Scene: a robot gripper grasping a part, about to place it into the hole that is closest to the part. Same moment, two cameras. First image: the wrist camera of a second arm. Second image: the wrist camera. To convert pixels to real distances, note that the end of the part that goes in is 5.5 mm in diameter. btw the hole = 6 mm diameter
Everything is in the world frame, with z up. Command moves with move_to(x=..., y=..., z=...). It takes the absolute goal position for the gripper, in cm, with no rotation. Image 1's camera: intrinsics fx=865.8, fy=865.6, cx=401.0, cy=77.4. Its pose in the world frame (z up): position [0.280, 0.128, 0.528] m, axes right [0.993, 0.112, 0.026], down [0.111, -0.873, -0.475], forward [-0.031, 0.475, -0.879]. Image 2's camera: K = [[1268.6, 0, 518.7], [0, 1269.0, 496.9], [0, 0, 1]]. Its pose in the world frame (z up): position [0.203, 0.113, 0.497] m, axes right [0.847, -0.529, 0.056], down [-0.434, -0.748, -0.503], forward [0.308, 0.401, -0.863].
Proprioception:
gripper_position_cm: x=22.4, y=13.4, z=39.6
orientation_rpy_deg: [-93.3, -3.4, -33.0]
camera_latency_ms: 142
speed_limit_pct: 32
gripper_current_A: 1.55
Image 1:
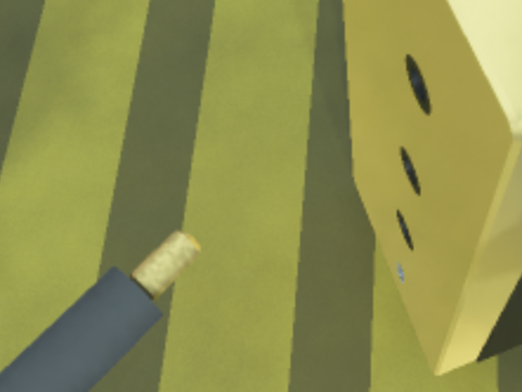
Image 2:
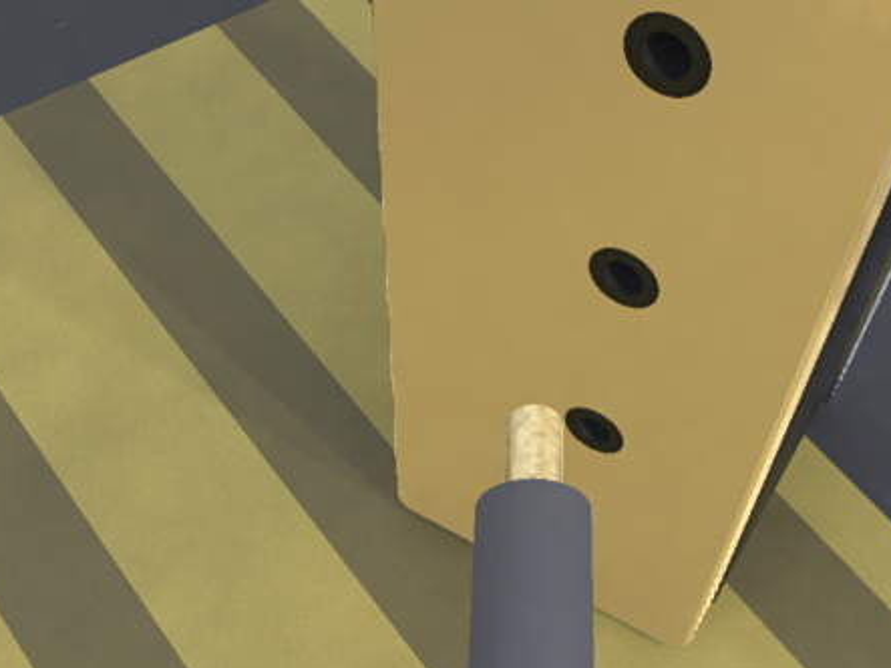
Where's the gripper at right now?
x=22.4, y=13.4, z=39.6
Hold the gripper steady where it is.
move_to(x=22.4, y=13.4, z=39.6)
